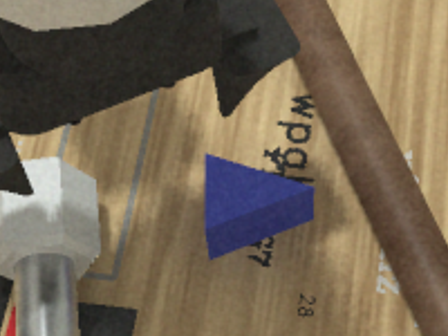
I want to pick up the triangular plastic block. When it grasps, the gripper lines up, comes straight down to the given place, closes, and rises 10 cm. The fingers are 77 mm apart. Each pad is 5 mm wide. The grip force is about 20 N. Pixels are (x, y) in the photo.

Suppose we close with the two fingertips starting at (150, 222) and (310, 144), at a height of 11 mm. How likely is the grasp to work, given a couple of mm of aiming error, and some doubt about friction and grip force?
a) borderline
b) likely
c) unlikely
a
